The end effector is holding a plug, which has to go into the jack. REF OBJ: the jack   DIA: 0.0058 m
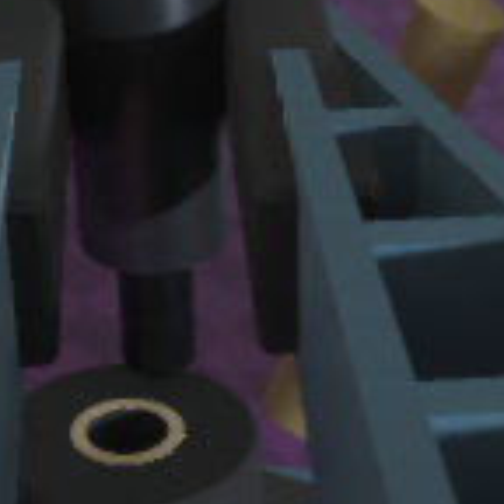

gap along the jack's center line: 0 mm
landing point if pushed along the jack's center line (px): [159, 365]
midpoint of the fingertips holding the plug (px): [143, 27]

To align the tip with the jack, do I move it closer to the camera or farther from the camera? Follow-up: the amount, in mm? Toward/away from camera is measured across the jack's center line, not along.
closer, 8 mm

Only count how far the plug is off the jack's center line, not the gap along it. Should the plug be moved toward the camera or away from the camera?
toward the camera

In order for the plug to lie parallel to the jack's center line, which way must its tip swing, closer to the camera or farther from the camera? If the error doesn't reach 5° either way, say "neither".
neither

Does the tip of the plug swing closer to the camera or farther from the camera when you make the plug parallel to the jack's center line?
closer
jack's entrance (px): [127, 430]
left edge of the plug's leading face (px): [133, 364]
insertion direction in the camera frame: [0.01, 0.90, 0.43]
